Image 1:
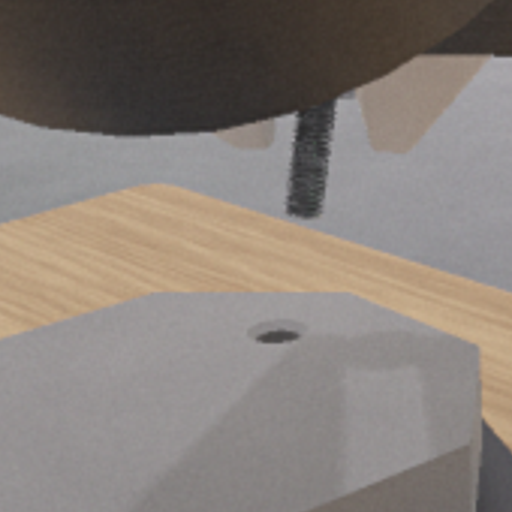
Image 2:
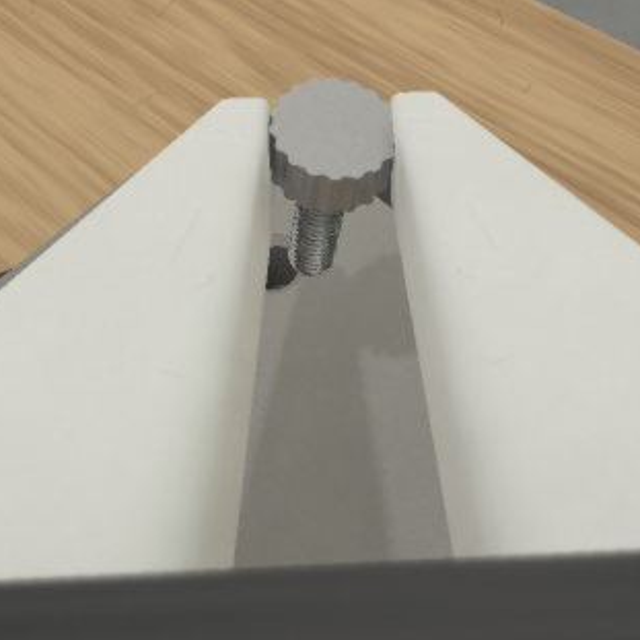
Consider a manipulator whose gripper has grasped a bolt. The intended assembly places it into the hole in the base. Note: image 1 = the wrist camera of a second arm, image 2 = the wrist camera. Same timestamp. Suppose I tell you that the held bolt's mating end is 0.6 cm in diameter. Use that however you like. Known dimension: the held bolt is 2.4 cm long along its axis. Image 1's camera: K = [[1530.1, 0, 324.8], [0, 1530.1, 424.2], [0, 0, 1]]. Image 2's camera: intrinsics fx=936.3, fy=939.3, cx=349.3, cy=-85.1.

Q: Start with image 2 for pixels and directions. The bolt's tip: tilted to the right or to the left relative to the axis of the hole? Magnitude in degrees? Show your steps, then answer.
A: Tip at [311, 256]
20 mm back along its center line: [330, 151]
If it were straight, that would be at [297, 158]
The difference has a component of 33.5 px to the right
At about 8.99 px/mm, that's 33.5 / 8.99 = 3.7 mm
Its top leans asin(3.7 / 20) = 11° that way, so its tip points to the left
=> left, 11 degrees

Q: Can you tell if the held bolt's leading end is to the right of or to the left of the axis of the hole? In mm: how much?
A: right, 5.1 mm

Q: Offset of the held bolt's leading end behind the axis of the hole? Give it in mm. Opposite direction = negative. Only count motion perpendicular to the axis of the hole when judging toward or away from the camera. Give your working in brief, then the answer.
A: Image 2: tip at [311, 256], hole at [274, 262]
Image 1: tip at [302, 213], hole at [277, 331]
Let g be the gap along the axis, d the offset away from image 2's camera, and s the offset to the right in image 2
s ≈ 5.1 mm
In image 2 it looks -0.3 mm out along the axis: 0.52 g + 0.86 d - 0.03 s = -0.3
In image 1 it looks 16.7 mm out along the axis: 0.93 g + 0.38 d - 0.01 s = 16.7
Solving: g = 24.0 mm, d = -14.7 mm
=> -14.7

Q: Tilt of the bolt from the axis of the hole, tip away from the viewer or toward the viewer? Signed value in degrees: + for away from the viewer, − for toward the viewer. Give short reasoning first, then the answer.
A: Tip at [311, 256]
20 mm back along its center line: [330, 151]
If it were straight, that would be at [297, 158]
The difference has a component of 2.5 px away from the viewer
At about 7.44 px/mm, that's 2.5 / 7.44 = 0.3 mm
Its top leans asin(0.3 / 20) = 1° that way, so its tip points toward the viewer
=> -1

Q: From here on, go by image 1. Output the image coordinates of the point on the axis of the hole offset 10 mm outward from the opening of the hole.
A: [273, 272]

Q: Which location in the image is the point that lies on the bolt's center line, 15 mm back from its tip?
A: [316, 111]

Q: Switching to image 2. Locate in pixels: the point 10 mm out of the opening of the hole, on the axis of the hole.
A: [267, 225]

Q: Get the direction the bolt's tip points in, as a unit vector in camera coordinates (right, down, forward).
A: [-0.13, 0.80, 0.59]

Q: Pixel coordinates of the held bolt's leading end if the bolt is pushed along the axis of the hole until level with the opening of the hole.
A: [324, 348]

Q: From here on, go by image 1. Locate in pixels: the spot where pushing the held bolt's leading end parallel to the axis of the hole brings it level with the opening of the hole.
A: [312, 365]

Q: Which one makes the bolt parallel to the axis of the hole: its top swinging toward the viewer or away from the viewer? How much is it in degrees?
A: toward, 1 degree

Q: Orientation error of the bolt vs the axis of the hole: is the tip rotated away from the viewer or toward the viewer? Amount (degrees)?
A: toward, 1 degree
